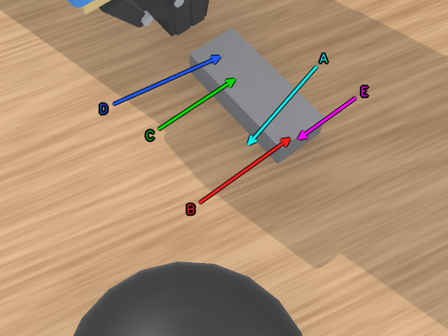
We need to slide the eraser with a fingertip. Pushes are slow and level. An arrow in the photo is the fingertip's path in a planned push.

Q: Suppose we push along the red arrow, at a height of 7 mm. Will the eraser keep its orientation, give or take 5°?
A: No
